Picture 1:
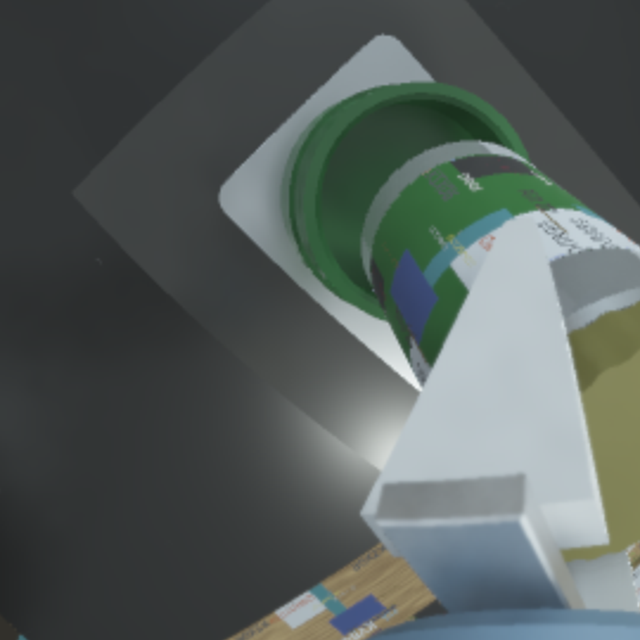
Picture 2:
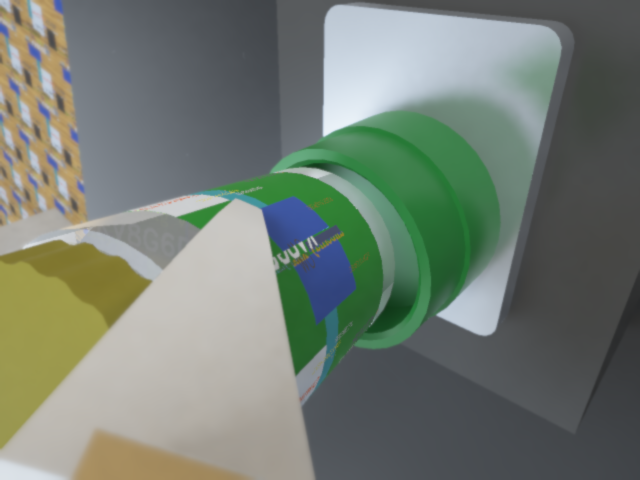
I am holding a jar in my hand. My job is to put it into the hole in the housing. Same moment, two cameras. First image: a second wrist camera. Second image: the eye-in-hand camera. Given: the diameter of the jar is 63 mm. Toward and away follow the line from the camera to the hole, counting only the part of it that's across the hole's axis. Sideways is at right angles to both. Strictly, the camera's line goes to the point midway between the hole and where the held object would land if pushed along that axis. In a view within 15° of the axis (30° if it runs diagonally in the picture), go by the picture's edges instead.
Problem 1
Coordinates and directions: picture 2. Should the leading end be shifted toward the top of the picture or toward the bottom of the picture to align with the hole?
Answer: Down
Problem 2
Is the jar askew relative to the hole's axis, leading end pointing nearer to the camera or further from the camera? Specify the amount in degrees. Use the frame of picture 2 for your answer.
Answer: Further, 19°
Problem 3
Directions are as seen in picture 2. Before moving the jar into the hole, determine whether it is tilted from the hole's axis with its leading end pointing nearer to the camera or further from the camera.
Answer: Further
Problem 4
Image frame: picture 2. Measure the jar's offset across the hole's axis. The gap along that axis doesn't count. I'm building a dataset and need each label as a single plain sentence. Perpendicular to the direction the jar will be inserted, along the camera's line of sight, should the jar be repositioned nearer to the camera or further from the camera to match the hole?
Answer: It should be repositioned further from the camera.
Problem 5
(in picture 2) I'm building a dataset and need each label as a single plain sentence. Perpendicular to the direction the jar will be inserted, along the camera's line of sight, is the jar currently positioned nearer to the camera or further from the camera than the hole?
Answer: It is positioned nearer to the camera.
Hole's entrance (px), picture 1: (427, 205)
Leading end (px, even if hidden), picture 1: (457, 234)
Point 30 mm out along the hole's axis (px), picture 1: (459, 211)
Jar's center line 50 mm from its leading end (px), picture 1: (525, 316)
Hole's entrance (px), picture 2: (334, 254)
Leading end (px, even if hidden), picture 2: (310, 256)
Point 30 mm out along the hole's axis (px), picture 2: (280, 289)
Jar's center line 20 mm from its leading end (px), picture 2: (282, 273)
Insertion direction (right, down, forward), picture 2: [0.64, -0.39, 0.66]
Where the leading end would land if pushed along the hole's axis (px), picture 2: (340, 237)
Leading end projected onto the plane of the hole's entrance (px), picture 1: (439, 229)
